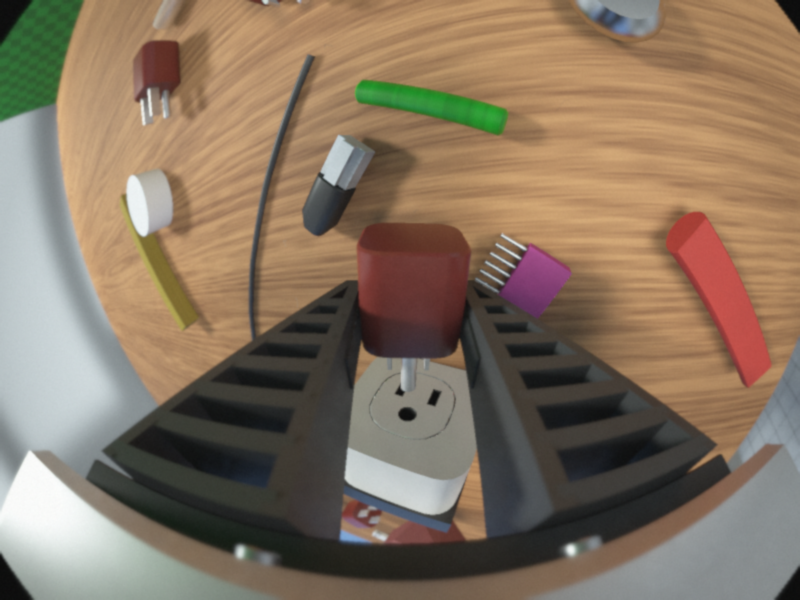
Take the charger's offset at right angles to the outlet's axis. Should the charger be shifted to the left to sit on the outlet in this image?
No
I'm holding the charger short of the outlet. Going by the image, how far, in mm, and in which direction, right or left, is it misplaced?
2 mm, left
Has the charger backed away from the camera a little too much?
Yes
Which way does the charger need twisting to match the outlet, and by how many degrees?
Clockwise, 22.0°
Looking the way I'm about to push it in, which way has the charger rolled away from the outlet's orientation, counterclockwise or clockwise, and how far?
Counterclockwise, 22.0°.
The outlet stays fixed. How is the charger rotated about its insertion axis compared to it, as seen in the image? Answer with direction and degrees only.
counterclockwise 22.0 degrees
